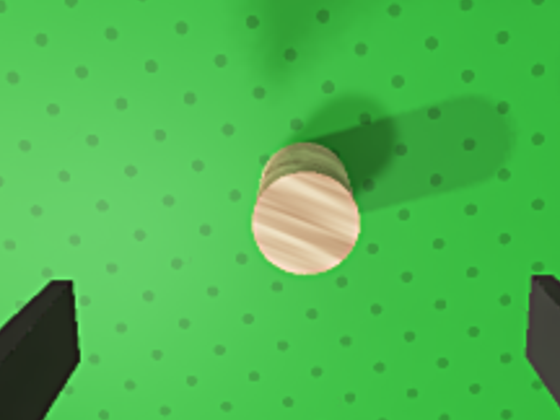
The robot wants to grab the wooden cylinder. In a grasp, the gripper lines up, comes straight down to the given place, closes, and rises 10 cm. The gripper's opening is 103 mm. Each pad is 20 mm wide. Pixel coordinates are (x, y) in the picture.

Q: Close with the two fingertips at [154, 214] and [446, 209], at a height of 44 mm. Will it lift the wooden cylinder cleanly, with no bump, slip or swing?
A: Yes.
